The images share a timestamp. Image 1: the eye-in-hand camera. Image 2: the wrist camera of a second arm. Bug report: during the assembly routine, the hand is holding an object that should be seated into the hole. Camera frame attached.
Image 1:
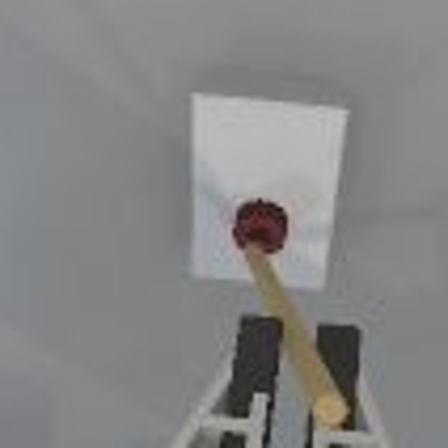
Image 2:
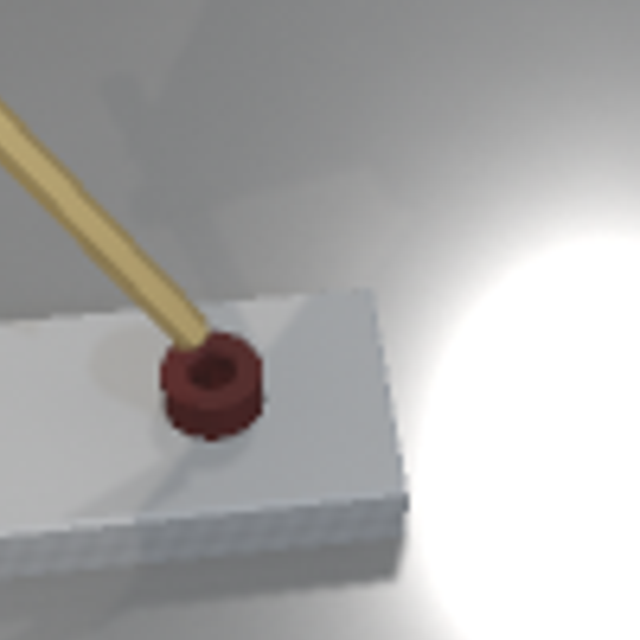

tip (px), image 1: (253, 252)
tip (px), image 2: (196, 336)
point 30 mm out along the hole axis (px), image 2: (192, 152)
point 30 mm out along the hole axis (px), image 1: (240, 354)
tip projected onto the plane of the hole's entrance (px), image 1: (256, 232)
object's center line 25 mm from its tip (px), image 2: (32, 165)
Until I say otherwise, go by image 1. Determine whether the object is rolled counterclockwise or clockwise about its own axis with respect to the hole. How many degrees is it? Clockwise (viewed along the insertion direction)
Unclear from this view: probably between 19° clockwise and 26° counterclockwise. A closer look or another angle would help.
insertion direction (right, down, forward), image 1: [0.12, -0.76, 0.64]
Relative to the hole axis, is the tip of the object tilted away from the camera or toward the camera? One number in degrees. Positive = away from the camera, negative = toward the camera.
+33
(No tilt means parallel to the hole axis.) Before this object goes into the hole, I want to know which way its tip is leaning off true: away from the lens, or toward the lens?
Away from the lens
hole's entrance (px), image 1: (259, 236)
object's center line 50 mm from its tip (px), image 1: (288, 325)
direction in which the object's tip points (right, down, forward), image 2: [0.53, 0.56, 0.63]
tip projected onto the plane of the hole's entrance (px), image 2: (199, 374)
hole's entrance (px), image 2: (210, 369)
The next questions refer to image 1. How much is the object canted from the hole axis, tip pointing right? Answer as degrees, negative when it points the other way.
-8
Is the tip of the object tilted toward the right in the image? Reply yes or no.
no
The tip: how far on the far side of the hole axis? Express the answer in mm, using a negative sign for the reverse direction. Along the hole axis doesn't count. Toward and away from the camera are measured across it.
-1.1
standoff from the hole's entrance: 5.8 mm
